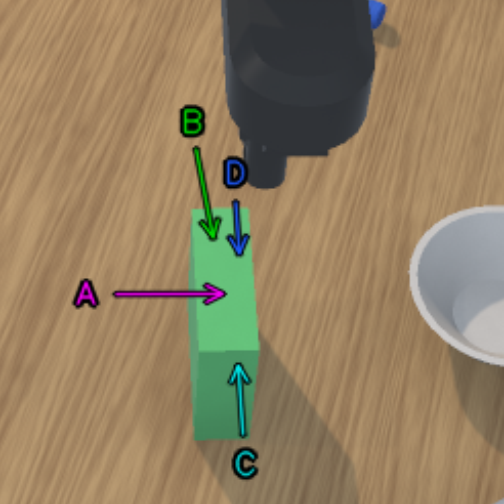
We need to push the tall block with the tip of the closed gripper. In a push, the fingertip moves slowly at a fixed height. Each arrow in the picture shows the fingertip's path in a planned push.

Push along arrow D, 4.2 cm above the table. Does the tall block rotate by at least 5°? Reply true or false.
false
